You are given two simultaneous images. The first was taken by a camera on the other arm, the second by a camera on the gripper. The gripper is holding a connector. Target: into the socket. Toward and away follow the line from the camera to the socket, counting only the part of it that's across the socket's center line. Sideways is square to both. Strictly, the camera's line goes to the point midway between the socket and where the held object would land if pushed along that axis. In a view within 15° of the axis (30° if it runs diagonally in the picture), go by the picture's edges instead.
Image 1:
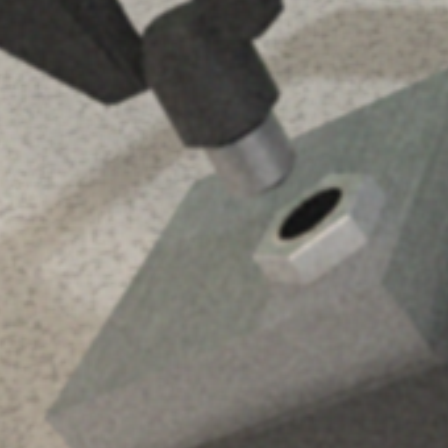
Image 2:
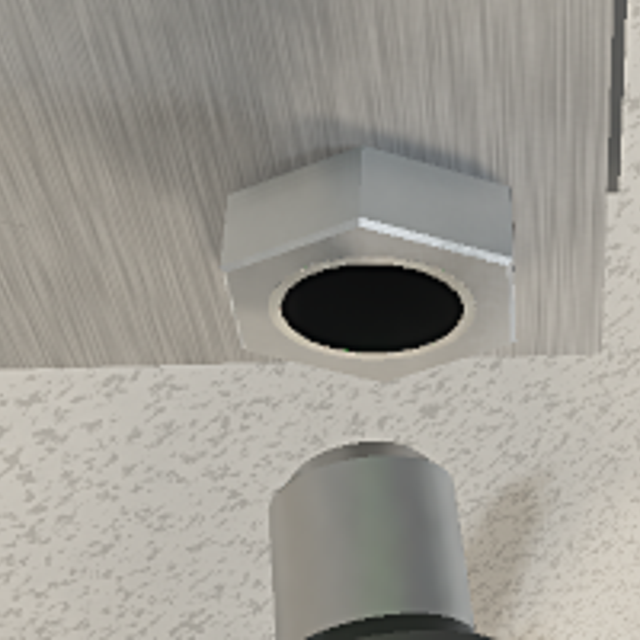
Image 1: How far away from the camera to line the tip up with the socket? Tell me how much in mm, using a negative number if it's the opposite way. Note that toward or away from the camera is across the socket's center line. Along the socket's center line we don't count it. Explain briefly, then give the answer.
Image 1: tip at (267, 180), socket at (310, 213)
Image 2: tip at (358, 471), socket at (372, 309)
Let g be the gap along the axis, d the offset away from image 1's camera, and s the offset to the right in image 1
s ≈ -2.4 mm
In image 1 it looks 9.2 mm out along the axis: 0.93 g + 0.38 d = 9.2
In image 2 it looks 10.8 mm out along the axis: 0.89 g - 0.34 d - 0.31 s = 10.8
Solving: g = 10.6 mm, d = -1.8 mm
Answer: 1.8

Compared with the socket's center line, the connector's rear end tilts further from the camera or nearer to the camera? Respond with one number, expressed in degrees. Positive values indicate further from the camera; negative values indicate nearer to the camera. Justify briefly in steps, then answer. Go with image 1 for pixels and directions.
Tip at (267, 180)
30 mm back along its center line: (187, 39)
If it were straight, that would be at (166, 47)
The difference has a component of 3.5 px nearer to the camera
At about 1.44 px/mm, that's 3.5 / 1.44 = 2.4 mm
Its rear end leans asin(2.4 / 30) = 5° that way, so its tip points further from the camera
Answer: -5

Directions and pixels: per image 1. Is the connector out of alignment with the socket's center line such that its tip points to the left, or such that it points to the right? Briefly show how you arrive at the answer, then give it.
Tip at (267, 180)
30 mm back along its center line: (187, 39)
If it were straight, that would be at (166, 47)
The difference has a component of 22.8 px to the right
At about 6.28 px/mm, that's 22.8 / 6.28 = 3.6 mm
Its rear end leans asin(3.6 / 30) = 7° that way, so its tip points to the left
Answer: left

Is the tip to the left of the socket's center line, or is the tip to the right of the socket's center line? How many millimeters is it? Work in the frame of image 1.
2.4 mm left
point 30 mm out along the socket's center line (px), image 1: (213, 85)
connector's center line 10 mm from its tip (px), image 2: (374, 622)
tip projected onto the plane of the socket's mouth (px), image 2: (364, 328)
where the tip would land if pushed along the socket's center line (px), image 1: (301, 225)

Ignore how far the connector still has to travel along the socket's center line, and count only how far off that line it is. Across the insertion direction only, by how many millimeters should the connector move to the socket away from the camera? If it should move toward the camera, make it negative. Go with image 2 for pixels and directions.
-3.0 mm

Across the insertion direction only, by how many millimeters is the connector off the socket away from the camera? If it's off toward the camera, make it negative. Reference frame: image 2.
+3.0 mm
